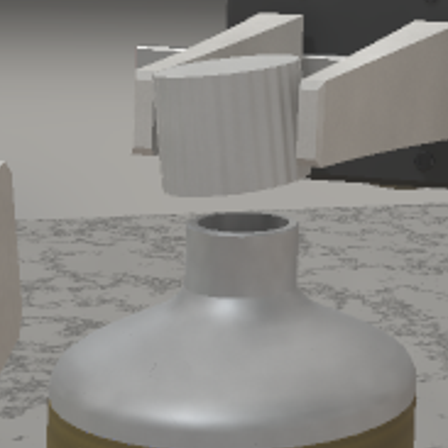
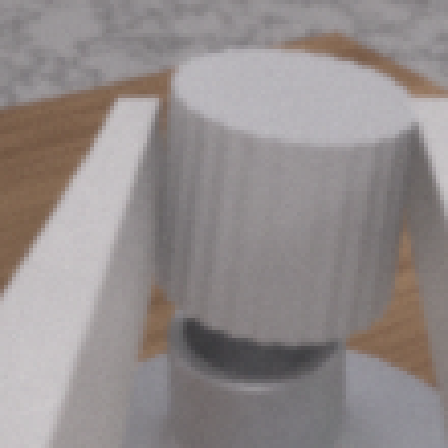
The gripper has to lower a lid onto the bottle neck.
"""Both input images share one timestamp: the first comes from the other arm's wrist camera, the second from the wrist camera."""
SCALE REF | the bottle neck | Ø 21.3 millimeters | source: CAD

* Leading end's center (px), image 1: [237, 180]
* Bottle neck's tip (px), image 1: [243, 222]
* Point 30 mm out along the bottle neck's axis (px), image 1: [249, 65]
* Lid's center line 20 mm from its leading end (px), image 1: [227, 76]
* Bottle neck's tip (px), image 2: [257, 325]
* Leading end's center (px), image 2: [272, 271]
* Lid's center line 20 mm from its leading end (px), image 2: [293, 110]
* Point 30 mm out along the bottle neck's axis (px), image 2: [255, 90]
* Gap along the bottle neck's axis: 7.8 mm
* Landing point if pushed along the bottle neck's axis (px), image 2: [272, 330]
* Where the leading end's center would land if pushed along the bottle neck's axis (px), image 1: [235, 220]

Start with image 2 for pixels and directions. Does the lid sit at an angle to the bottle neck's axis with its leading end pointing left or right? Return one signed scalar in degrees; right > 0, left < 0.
-7

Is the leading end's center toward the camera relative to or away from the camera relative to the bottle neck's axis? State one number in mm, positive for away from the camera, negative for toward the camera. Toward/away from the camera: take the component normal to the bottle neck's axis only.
-0.9

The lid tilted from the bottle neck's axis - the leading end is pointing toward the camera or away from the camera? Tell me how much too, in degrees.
Toward, 3 degrees

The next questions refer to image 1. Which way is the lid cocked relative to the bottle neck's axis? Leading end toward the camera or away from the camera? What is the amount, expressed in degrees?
0 degrees
